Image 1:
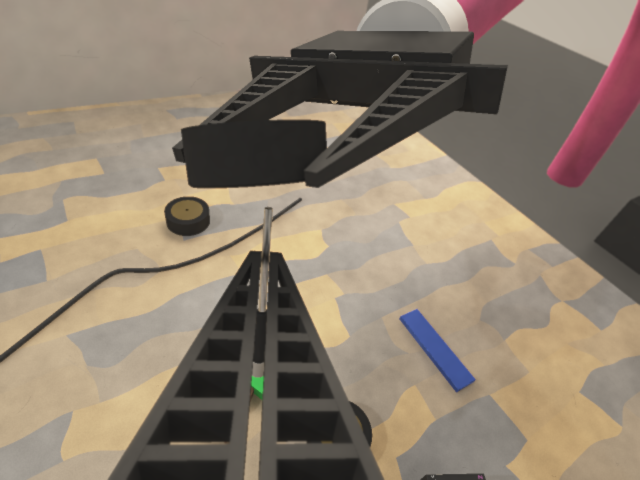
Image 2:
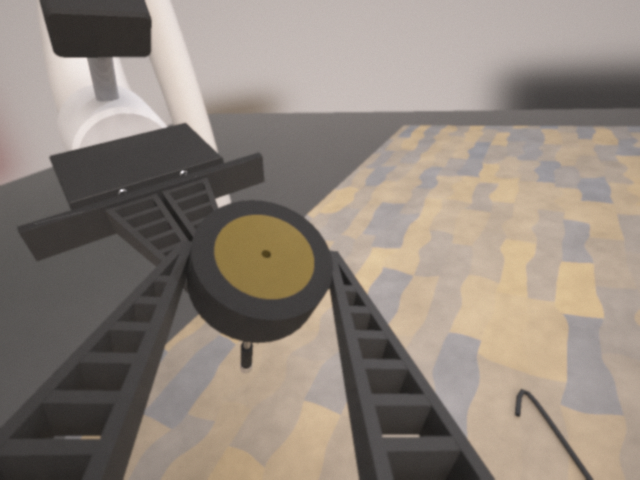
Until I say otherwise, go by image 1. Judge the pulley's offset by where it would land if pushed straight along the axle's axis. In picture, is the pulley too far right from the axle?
No
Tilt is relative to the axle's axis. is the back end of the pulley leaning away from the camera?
yes
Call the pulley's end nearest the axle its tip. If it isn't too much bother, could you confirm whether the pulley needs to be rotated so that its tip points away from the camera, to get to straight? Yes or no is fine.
Yes
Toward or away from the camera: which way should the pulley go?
Away from the camera
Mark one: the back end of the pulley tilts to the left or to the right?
left
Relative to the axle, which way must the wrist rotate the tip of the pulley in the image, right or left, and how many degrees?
Left, 9 degrees
